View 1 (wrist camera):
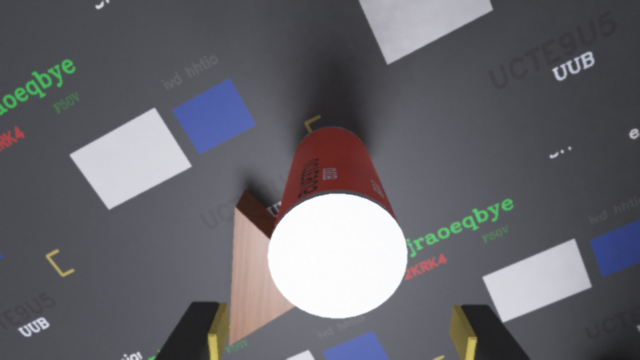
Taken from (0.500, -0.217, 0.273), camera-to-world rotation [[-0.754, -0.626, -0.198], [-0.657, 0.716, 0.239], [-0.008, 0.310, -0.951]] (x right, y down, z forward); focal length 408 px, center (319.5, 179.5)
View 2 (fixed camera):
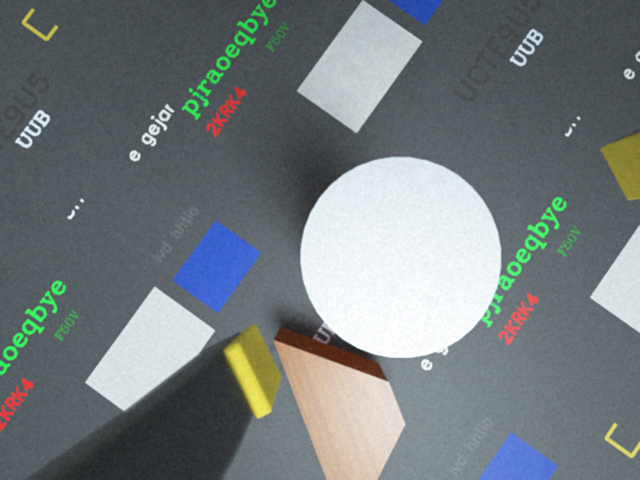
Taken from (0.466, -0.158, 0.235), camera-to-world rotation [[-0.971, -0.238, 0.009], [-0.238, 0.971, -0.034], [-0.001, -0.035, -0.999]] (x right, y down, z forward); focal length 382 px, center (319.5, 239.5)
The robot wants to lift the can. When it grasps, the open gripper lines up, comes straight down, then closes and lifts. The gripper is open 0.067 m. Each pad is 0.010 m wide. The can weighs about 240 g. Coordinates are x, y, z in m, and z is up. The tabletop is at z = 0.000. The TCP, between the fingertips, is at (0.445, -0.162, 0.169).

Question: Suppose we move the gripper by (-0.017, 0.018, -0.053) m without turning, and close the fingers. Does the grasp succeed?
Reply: No.

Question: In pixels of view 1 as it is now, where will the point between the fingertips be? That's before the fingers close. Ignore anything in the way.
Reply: (336, 290)

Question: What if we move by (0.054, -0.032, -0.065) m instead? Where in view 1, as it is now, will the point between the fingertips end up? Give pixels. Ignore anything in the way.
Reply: (287, 94)

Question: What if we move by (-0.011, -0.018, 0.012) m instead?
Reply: (417, 326)

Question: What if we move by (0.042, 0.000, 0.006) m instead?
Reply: (224, 244)

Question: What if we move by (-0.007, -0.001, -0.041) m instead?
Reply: (350, 262)
